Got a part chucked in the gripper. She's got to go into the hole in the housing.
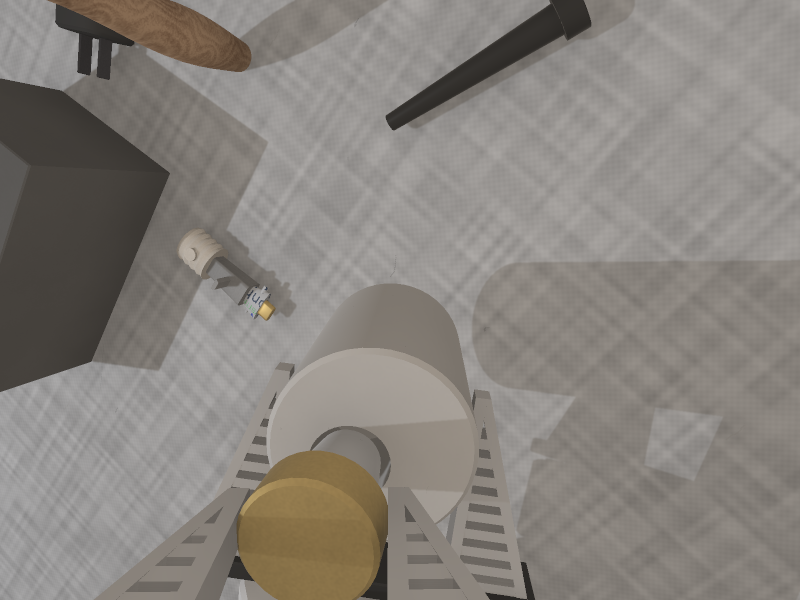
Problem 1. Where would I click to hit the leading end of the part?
(348, 460)
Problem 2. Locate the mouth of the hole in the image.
(349, 464)
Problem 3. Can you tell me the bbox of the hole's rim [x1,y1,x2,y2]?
[308, 425, 390, 500]
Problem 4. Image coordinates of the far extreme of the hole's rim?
(339, 499)
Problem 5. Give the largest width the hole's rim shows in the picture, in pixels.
83 px
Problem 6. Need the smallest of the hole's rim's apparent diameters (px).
74 px
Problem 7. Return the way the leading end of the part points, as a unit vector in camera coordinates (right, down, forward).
[0.15, -0.21, 0.97]
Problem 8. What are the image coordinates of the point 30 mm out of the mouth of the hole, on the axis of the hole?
(327, 547)
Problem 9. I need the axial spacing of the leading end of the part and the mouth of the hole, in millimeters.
1.2 mm
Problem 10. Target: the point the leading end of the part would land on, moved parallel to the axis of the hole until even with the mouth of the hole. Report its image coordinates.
(349, 457)
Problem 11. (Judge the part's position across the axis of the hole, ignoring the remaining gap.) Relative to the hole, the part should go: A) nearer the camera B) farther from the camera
B
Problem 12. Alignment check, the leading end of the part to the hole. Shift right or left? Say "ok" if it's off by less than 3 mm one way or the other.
ok
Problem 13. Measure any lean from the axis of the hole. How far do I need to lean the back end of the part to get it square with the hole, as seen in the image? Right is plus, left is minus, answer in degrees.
6°
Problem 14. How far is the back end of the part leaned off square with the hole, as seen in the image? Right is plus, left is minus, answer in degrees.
-6°
